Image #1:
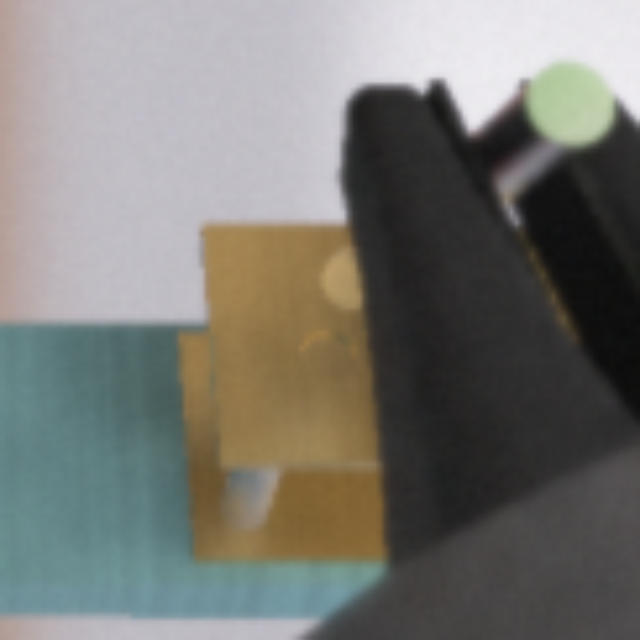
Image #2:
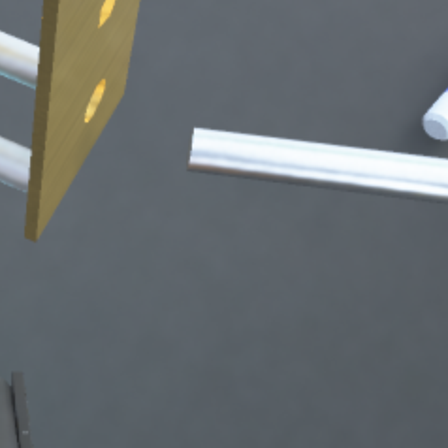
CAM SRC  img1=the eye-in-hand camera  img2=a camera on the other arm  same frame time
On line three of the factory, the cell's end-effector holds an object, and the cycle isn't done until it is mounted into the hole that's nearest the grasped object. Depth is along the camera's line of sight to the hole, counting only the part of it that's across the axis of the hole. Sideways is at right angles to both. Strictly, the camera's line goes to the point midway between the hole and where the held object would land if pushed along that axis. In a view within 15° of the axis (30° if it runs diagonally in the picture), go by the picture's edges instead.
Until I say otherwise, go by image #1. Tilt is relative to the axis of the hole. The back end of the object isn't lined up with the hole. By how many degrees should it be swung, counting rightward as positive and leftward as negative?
-7°
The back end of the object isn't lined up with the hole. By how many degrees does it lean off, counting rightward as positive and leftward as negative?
+7°
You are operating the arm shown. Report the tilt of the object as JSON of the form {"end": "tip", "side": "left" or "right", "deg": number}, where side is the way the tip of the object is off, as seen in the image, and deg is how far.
{"end": "tip", "side": "left", "deg": 7}
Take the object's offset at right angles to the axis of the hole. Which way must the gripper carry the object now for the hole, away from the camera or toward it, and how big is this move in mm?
Toward the camera, 1.2 mm.
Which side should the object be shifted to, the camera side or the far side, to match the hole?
The camera side, 1.2 mm.
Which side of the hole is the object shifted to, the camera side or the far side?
The far side, 1.2 mm.
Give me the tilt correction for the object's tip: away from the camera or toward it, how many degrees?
Toward the camera, 18°
